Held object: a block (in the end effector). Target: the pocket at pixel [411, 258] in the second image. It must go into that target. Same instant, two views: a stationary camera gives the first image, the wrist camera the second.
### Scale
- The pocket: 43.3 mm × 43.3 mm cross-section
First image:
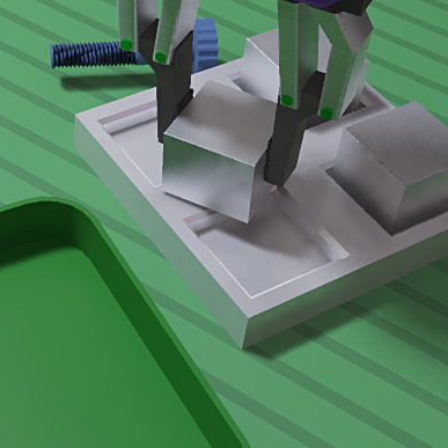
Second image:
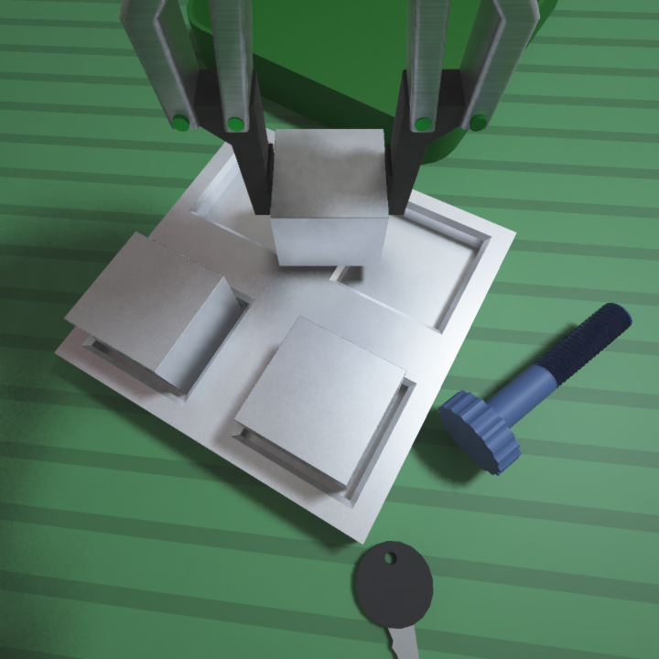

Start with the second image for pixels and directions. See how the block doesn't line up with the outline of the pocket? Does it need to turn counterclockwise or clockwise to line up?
clockwise
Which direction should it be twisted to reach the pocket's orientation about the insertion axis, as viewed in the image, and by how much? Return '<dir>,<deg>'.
clockwise,30
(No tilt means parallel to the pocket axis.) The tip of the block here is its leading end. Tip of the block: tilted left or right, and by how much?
Left by 2°
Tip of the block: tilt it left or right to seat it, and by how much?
Right by 2°
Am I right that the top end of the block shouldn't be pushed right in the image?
Yes
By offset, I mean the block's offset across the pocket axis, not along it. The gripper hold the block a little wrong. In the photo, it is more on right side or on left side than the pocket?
Left side
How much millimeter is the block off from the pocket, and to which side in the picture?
33 mm to the left
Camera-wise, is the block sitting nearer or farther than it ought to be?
farther
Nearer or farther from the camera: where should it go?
nearer
